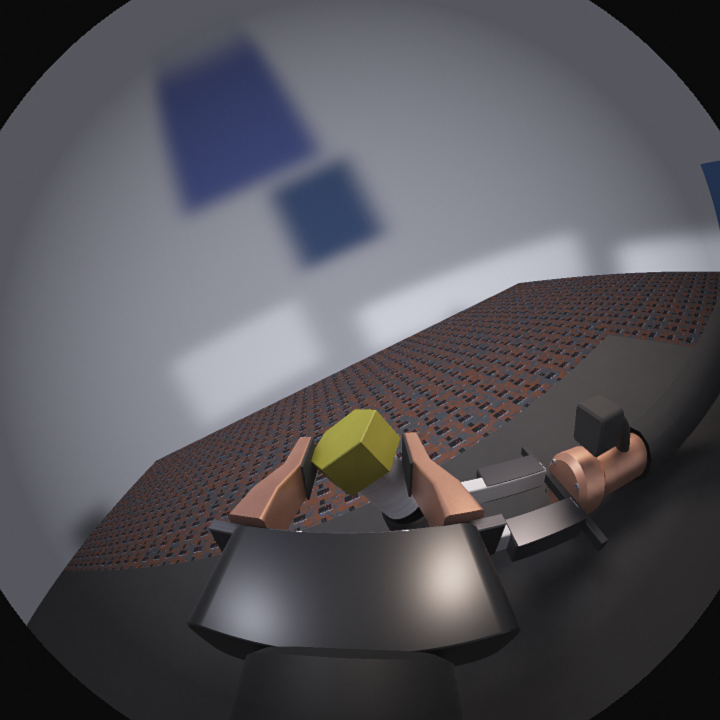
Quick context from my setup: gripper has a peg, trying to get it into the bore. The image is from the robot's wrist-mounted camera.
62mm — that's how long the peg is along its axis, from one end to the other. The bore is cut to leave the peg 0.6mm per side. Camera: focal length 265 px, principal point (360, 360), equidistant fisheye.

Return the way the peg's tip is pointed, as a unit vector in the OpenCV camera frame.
[0.62, 0.76, 0.19]

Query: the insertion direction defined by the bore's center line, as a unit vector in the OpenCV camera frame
[0.35, 0.91, 0.21]

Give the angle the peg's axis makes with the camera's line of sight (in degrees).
49.9°

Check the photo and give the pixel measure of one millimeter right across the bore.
1.6

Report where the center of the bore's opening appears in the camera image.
(408, 505)

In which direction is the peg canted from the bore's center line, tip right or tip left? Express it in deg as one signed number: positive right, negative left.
18.3

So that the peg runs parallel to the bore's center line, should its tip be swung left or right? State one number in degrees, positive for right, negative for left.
-18.3

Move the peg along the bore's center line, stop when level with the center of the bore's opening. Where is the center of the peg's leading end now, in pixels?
(408, 505)

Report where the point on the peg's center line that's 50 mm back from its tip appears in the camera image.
(355, 451)

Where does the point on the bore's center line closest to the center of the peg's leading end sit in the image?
(405, 500)

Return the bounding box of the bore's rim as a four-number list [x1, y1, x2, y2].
[384, 488, 431, 523]

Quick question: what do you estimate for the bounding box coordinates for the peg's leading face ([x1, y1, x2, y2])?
[389, 484, 423, 517]

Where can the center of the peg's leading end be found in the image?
(405, 500)
